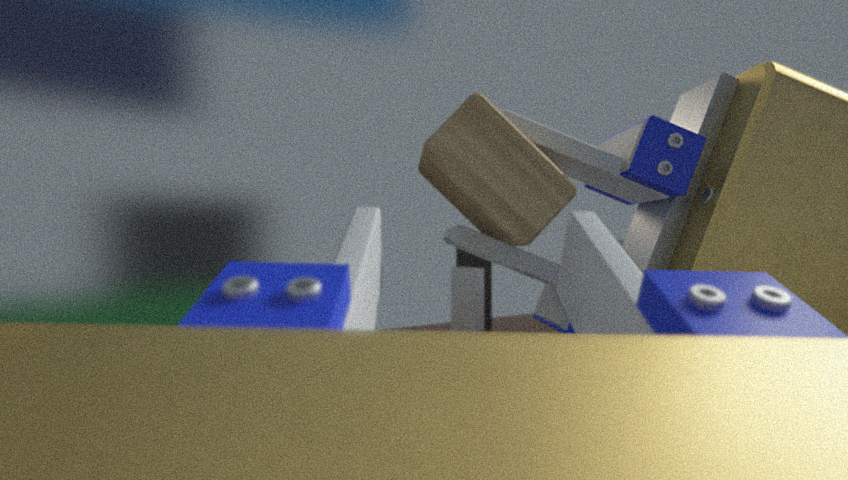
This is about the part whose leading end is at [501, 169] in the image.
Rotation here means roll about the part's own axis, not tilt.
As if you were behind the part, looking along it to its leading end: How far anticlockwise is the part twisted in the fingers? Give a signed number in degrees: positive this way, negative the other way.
+22.1
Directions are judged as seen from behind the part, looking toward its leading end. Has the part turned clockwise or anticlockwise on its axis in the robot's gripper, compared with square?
anticlockwise
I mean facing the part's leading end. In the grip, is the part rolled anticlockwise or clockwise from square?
clockwise
